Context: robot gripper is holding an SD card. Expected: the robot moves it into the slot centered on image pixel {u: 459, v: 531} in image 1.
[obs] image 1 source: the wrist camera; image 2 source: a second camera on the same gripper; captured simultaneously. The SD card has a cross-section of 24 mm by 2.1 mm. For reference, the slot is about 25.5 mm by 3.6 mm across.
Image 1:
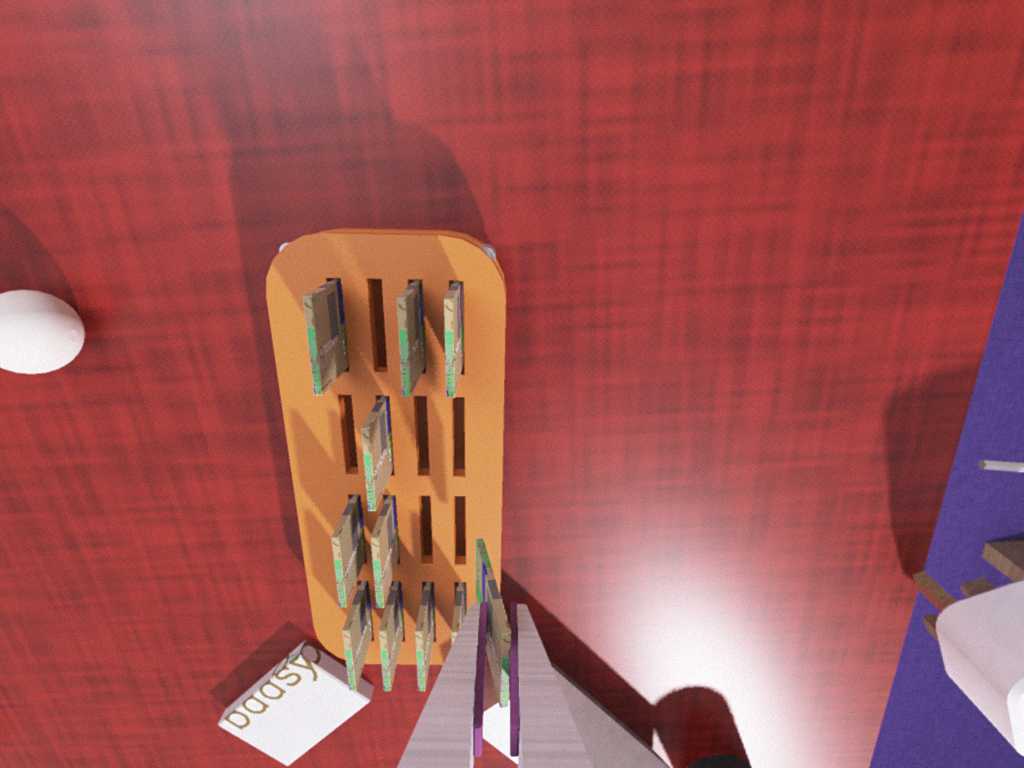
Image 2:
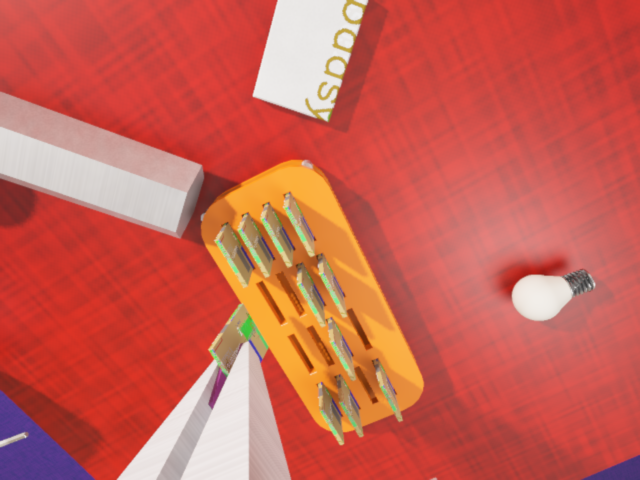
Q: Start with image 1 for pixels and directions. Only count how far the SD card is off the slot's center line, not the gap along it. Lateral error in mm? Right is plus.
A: 6.9 mm
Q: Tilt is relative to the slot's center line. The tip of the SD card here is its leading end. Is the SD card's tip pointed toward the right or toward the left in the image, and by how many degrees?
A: Toward the left, 13.7°
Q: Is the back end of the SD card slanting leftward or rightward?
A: It slants rightward.
